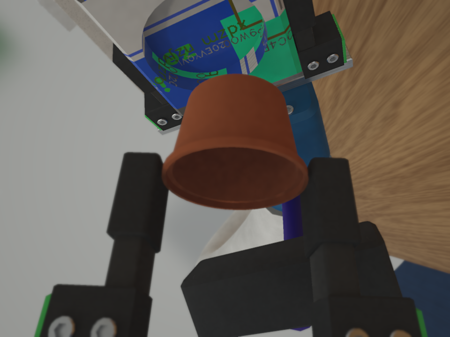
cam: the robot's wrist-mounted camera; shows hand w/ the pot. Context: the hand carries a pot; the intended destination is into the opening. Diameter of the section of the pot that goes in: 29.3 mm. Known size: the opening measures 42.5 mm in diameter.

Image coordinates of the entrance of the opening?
(205, 47)
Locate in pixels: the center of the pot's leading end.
(236, 109)
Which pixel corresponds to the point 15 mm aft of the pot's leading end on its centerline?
(235, 152)
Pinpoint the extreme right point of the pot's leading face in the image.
(285, 108)
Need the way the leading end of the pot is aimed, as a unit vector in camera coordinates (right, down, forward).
[0.04, -0.88, 0.48]
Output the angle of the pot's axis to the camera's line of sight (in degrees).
50.9
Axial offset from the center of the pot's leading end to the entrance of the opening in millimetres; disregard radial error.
28.0 mm
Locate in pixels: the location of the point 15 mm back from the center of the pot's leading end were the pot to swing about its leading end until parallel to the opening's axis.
(244, 151)
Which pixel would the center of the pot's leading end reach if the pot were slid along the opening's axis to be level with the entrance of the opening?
(225, 45)
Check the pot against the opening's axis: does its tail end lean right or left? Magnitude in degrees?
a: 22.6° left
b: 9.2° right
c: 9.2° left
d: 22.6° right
c
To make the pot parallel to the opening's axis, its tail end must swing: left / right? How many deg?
9.2° right
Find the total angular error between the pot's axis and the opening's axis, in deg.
9.3
